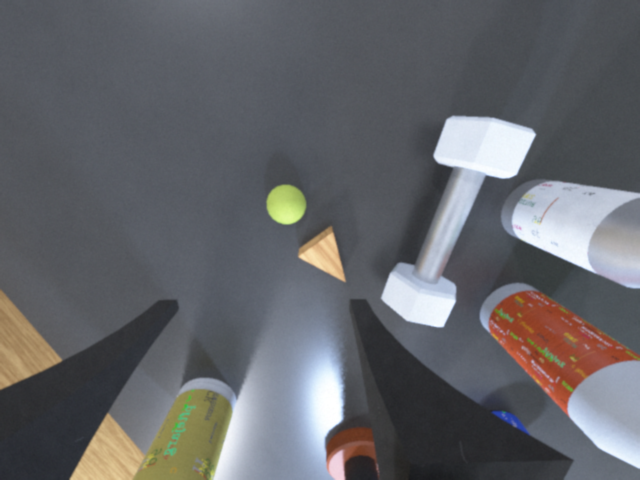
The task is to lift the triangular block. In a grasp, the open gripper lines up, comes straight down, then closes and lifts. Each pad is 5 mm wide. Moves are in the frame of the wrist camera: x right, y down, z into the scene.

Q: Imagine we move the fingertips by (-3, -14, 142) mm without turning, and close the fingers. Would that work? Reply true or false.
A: false
